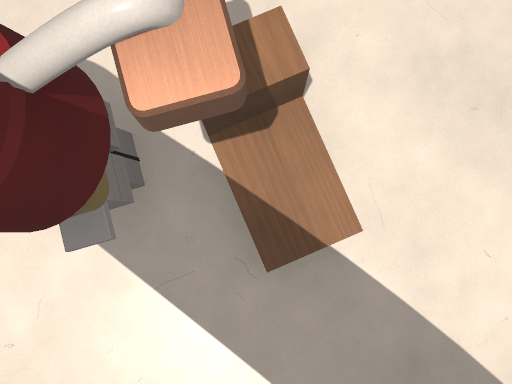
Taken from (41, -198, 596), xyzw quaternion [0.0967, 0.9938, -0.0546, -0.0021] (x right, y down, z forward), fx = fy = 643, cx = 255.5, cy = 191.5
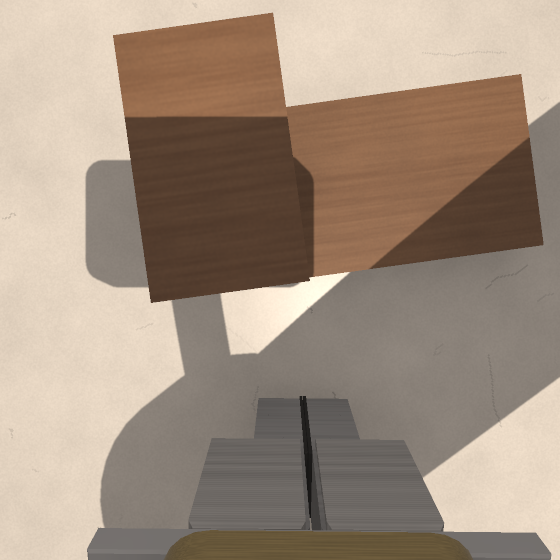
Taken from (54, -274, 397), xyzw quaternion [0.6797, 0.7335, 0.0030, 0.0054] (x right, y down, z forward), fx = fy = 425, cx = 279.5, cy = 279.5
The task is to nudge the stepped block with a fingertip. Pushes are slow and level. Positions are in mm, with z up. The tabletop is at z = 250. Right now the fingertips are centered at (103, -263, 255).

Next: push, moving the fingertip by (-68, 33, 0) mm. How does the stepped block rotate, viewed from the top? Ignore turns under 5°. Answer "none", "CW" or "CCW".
CCW

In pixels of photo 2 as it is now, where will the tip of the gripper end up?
(415, 227)

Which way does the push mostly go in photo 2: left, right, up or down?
up

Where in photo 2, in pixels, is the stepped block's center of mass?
(295, 186)
